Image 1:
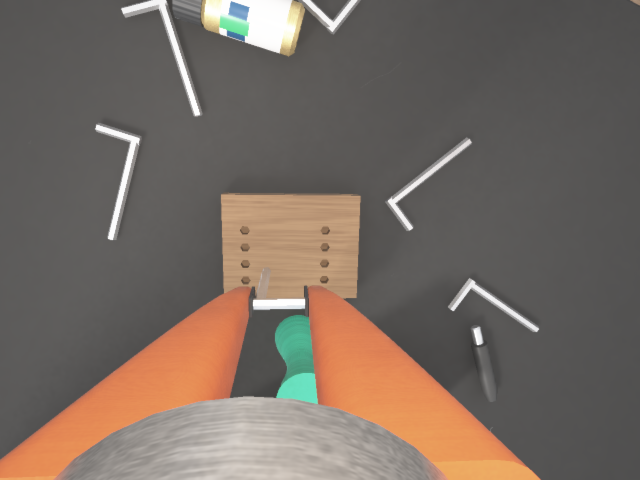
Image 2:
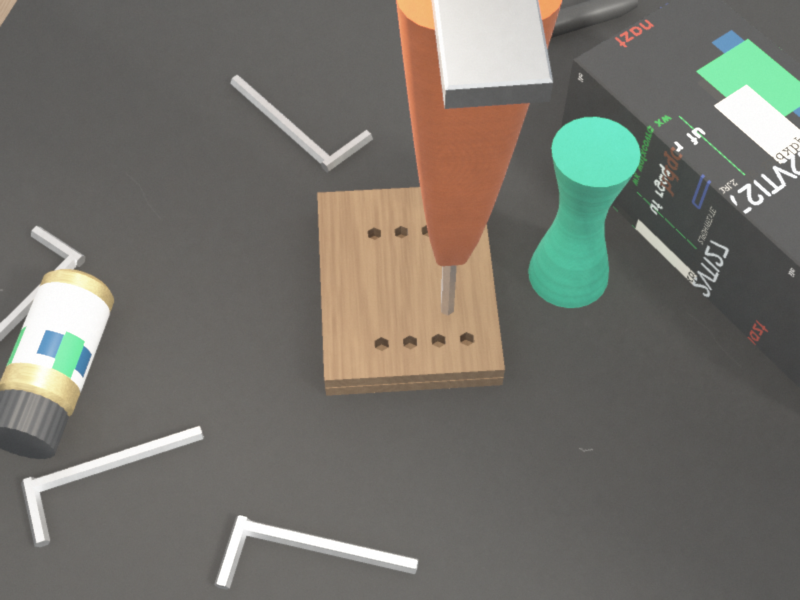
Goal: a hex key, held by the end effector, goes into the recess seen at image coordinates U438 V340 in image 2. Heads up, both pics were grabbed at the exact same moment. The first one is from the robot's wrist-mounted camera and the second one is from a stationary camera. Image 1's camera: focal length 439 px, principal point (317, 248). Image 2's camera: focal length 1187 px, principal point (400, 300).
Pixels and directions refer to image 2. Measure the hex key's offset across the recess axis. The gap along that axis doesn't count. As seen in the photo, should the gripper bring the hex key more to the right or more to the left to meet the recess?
It should bring it more to the left.
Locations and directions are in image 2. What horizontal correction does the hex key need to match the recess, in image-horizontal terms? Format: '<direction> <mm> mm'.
left 2 mm
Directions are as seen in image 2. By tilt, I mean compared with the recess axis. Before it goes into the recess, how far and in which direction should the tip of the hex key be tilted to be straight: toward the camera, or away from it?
2.2° toward the camera
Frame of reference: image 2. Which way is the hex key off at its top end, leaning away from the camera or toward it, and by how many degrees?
Toward the camera, 2.2°
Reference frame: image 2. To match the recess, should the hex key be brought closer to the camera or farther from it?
Closer
